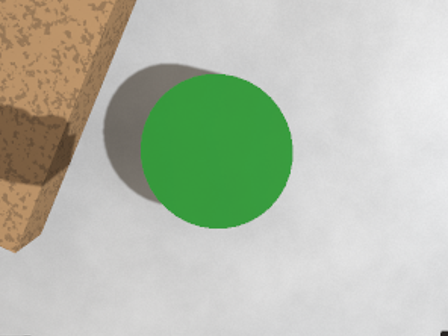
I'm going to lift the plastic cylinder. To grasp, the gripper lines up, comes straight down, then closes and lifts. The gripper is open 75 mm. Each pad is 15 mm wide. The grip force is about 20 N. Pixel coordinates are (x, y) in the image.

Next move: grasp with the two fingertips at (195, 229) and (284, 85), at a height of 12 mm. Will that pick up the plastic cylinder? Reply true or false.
true
